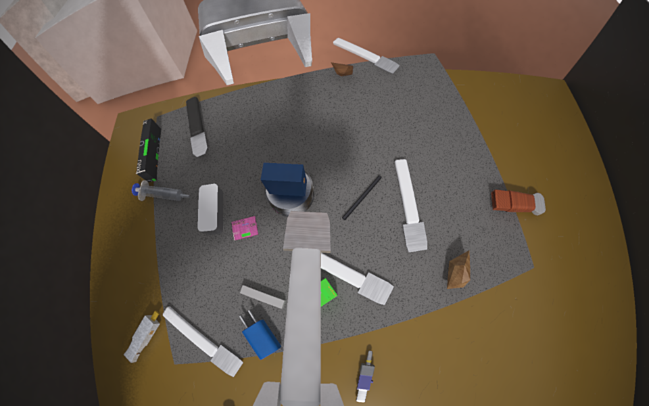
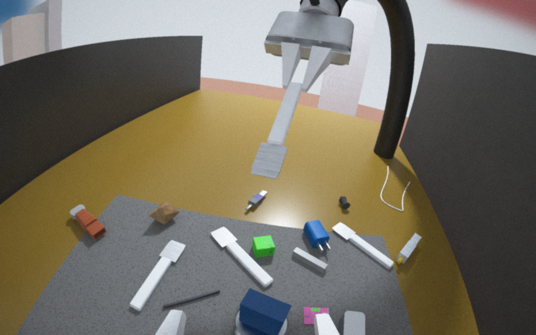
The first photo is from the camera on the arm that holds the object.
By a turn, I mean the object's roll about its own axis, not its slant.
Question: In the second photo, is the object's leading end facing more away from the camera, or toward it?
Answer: Toward

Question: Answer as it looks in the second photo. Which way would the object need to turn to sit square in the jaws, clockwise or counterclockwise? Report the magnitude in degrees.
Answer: Clockwise, 5 degrees

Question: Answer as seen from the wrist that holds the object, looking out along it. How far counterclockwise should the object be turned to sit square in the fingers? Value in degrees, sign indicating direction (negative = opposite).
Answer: 5
